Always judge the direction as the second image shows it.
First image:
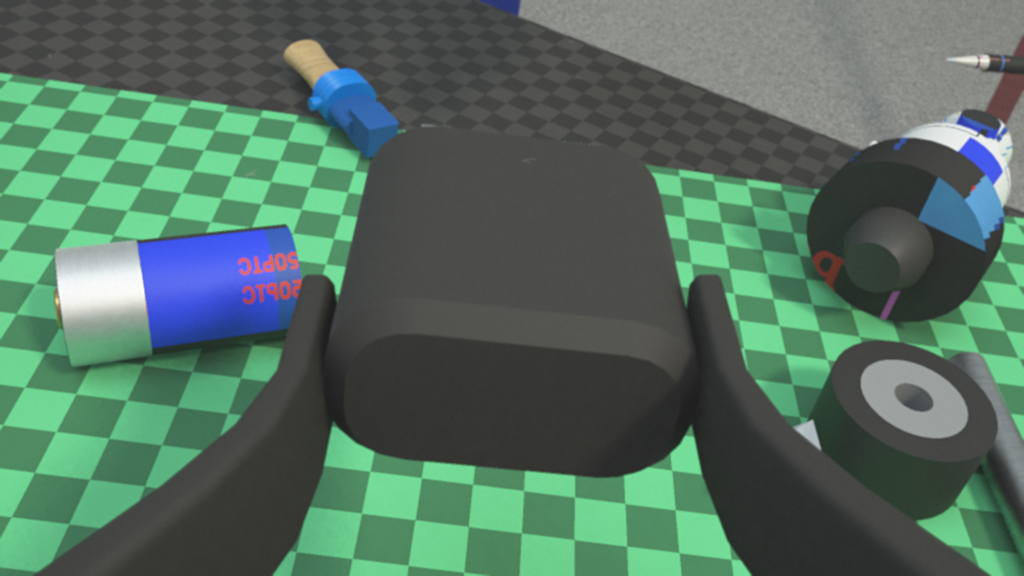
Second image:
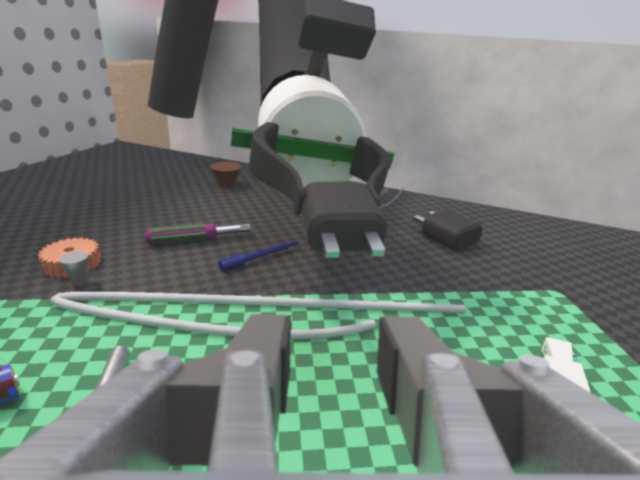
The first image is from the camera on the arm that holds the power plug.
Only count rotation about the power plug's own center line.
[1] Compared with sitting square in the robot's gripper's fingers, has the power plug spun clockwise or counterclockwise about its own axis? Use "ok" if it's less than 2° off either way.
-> counterclockwise
